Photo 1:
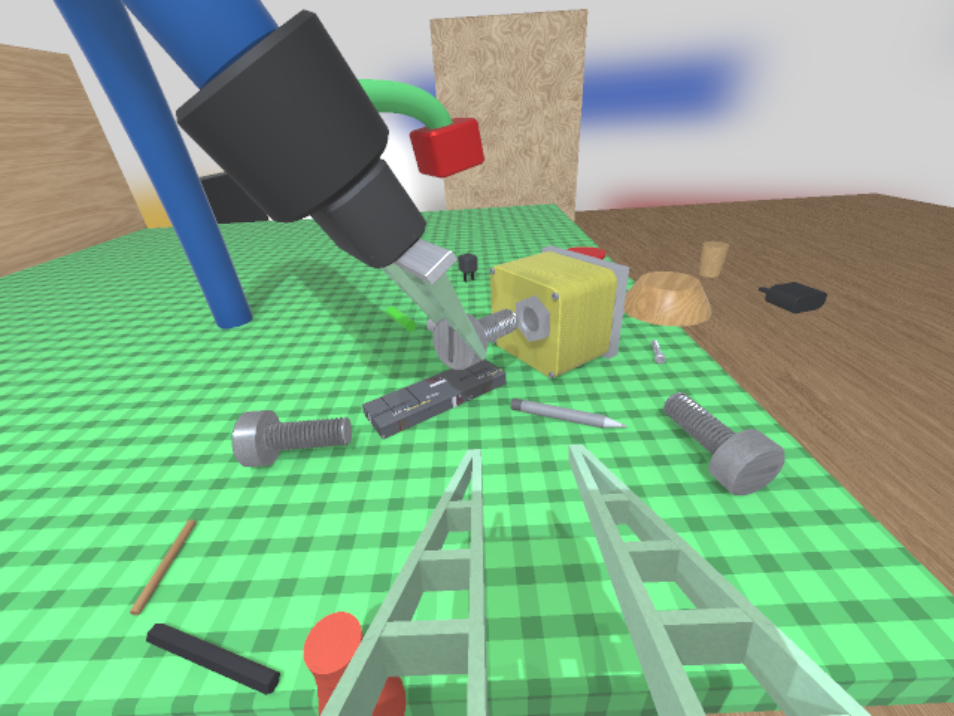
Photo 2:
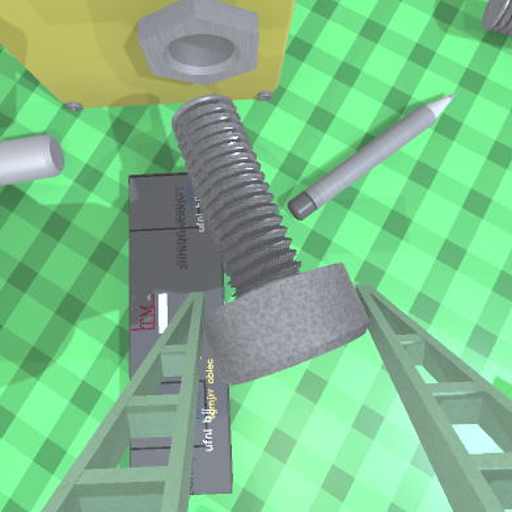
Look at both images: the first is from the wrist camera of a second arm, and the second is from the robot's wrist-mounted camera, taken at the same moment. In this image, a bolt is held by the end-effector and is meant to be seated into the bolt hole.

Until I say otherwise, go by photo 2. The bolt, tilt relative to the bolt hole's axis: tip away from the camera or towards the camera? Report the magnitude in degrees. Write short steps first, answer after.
If it were straight, the bolt would be seen about 68° from end-on
It's seen about 59° from end-on
Its tail end leans 68 - 59 = 9° towards the camera, so its tip points away from the camera
Answer: away, 9°
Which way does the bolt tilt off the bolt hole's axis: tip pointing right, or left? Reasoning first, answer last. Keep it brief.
Tip at (202, 114)
50 mm back along its center line: (265, 275)
If it were straight, that would be at (208, 289)
The difference has a component of 55.5 px right
At about 3.81 px/mm, that's 55.5 / 3.81 = 14.6 mm
Its tail end leans asin(14.6 / 50) = 17° that way, so its tip points left
Answer: left
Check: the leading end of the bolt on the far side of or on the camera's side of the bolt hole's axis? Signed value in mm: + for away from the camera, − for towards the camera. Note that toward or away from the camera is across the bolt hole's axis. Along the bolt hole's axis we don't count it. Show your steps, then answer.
Photo 2: tip at (202, 114), bolt hole at (201, 56)
Photo 1: tip at (508, 320), bolt hole at (529, 320)
Let g be the gap along the axis, d the offset away from photo 2's camera, and s the offset to the right in photo 2
s ≈ -0.5 mm
In photo 2 it looks 16.0 mm out along the axis: 0.87 g + 0.49 d = 16.0
In photo 1 it looks -5.6 mm across the axis (down is positive): 0.8 d + 0.6 s = -5.6
Solving: g = 22.1 mm, d = -6.6 mm
Answer: -6.6
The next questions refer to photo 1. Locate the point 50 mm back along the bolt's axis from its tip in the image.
(469, 336)
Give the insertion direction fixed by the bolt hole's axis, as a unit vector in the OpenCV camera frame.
[0.82, -0.33, 0.47]
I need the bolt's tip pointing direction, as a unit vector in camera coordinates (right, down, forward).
[0.61, -0.30, 0.73]
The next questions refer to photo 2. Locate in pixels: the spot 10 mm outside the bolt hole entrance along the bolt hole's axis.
(202, 85)
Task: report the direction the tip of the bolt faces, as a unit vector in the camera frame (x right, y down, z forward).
[-0.34, -0.88, 0.32]
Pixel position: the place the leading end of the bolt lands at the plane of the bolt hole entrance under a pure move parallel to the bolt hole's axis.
(199, 44)
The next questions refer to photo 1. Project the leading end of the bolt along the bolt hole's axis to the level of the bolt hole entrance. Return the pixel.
(529, 313)
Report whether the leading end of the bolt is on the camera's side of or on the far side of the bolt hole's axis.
camera's side
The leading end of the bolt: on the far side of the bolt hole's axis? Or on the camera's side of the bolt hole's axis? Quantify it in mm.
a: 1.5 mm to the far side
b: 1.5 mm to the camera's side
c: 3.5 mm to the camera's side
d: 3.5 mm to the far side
c
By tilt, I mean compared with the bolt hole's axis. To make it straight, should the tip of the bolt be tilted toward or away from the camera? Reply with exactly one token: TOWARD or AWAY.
TOWARD
